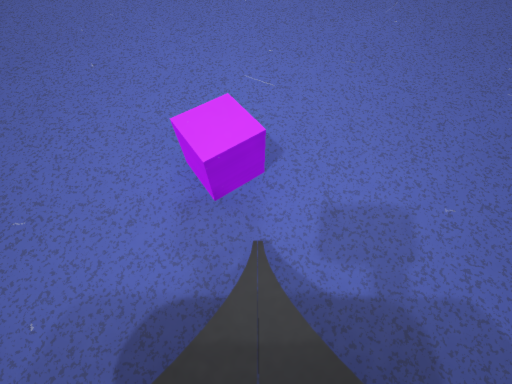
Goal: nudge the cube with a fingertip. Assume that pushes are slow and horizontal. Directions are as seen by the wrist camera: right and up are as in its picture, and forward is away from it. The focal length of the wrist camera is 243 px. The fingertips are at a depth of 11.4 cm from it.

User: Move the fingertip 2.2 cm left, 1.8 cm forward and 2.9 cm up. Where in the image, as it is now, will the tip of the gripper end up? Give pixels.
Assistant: (216, 182)

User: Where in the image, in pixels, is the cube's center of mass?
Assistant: (221, 147)

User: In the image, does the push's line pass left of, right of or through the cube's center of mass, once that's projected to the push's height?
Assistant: Left of it

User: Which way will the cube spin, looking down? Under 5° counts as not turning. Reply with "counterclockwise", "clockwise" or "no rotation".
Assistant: clockwise

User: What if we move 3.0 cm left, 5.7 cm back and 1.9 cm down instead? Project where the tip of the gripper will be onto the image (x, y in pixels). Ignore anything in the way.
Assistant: (129, 378)
